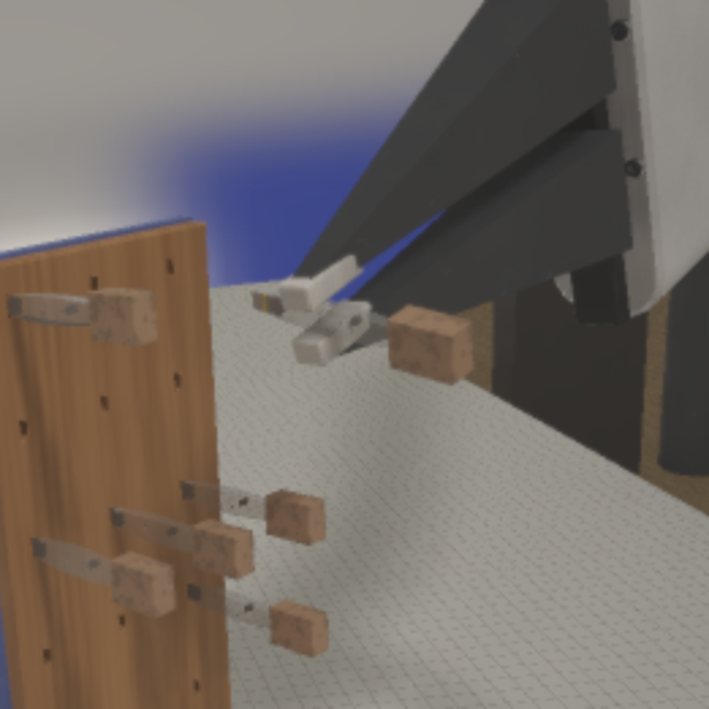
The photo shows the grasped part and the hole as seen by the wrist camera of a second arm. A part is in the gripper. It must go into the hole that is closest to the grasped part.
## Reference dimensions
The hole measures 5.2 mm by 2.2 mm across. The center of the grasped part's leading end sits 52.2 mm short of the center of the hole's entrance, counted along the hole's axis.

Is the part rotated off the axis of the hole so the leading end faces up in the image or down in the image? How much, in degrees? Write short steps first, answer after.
Leading end at (254, 298)
30 mm back along its center line: (373, 329)
If it were straight, that would be at (375, 307)
The difference has a component of 22.7 px down in the image
At about 5.17 px/mm, that's 22.7 / 5.17 = 4.4 mm
Its tail end leans asin(4.4 / 30) = 8° that way, so its leading end points up in the image
Final answer: up, 8°

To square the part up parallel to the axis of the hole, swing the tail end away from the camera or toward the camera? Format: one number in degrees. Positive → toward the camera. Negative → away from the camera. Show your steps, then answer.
If it were straight, the part would be seen about 50° from end-on
It's seen about 52° from end-on
Its tail end leans 52 - 50 = 2° away from the camera, so its leading end points toward the camera
Final answer: 2

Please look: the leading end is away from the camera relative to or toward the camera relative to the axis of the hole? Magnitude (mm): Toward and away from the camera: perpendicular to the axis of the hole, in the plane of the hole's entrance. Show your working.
Leading end at (254, 298), hole at (95, 285)
Gap along the axis ≈ 52.2 mm
Pushed straight in, it lands at (91, 286)
Its miss has a component of 3.3 px toward the camera
Scale that way ≈ 2.96 px/mm
Offset = 3.3 / 2.96 = 1.1 mm
Final answer: toward, 1.1 mm

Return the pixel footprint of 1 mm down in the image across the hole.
4.0

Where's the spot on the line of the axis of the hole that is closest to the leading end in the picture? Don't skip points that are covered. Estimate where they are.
(258, 297)
